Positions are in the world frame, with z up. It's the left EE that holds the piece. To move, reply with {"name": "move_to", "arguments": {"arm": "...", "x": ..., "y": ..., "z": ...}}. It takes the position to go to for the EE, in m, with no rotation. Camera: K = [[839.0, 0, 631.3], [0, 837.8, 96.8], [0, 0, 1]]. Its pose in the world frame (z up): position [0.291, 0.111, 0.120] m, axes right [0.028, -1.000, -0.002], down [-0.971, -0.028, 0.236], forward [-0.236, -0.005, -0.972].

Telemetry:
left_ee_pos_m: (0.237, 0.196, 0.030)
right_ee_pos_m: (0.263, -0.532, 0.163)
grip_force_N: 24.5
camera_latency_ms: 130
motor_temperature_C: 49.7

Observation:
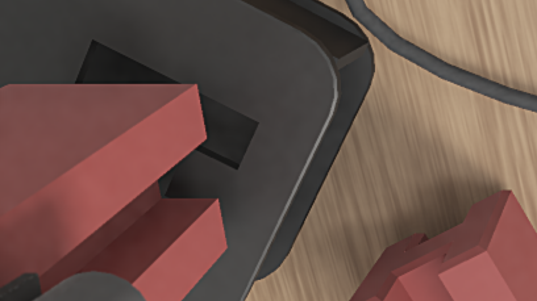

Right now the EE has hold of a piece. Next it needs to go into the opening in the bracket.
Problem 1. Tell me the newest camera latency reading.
130 ms

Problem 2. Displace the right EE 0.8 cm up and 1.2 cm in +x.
{"name": "move_to", "arguments": {"arm": "right", "x": 0.275, "y": -0.532, "z": 0.171}}
